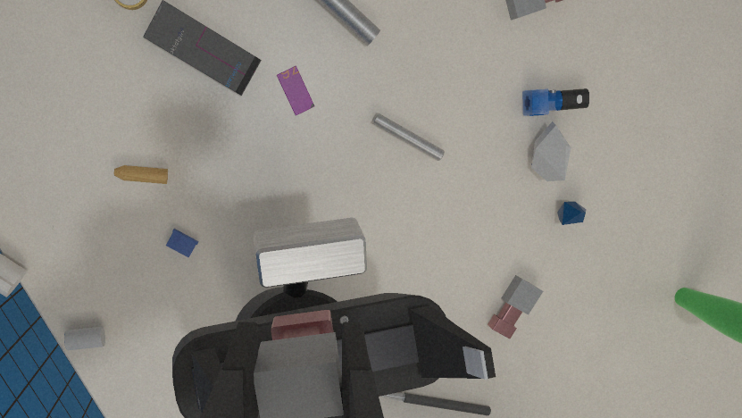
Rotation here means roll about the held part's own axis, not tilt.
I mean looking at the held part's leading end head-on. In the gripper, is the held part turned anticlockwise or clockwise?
clockwise
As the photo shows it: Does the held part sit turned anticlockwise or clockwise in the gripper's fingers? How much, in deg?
8 degrees anticlockwise
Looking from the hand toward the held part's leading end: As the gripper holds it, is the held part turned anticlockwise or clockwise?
anticlockwise
